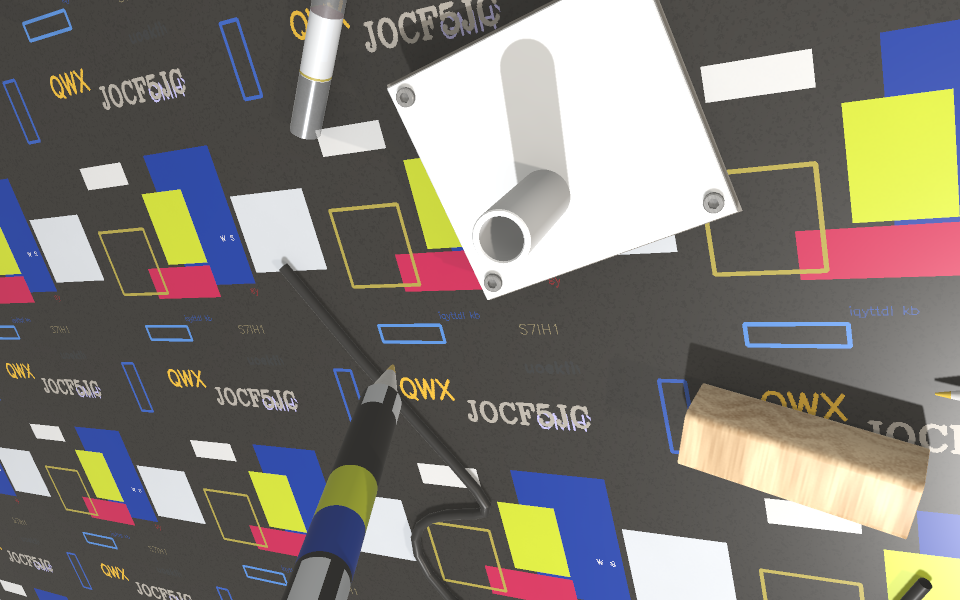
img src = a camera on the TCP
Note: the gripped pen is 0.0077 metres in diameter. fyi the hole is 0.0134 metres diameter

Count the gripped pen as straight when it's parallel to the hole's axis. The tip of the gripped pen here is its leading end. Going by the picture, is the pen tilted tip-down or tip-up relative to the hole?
tip-down
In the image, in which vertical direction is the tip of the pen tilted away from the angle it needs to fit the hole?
Down
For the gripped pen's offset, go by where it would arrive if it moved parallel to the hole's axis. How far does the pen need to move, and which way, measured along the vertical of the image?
1.3 mm toward the top
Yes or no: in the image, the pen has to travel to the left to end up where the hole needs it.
Yes
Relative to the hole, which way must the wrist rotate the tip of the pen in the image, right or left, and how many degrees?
Right, 17 degrees
